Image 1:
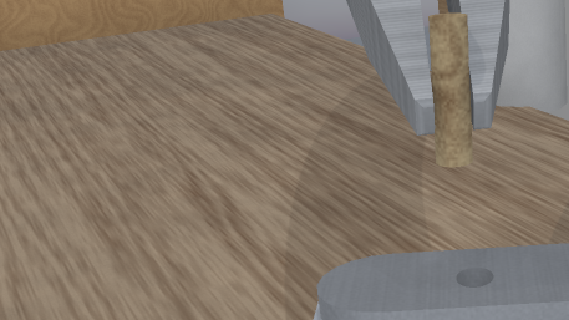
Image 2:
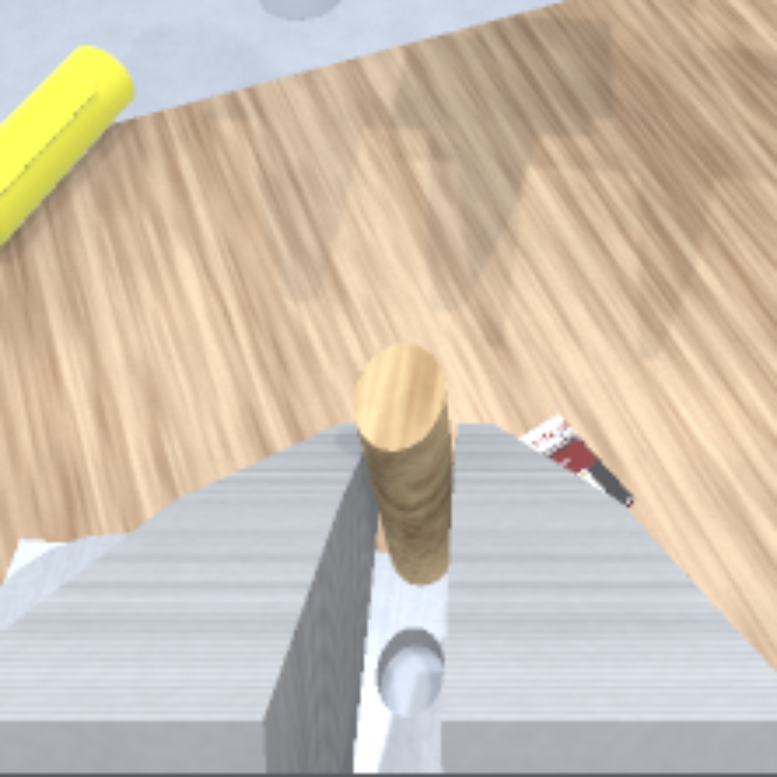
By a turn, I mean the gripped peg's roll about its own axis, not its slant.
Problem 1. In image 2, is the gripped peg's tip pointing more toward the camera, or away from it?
away
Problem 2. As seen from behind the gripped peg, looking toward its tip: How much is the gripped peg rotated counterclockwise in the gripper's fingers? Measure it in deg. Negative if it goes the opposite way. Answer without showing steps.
-7
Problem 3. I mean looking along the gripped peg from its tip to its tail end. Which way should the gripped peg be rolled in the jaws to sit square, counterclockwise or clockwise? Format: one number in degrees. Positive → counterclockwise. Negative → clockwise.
-7
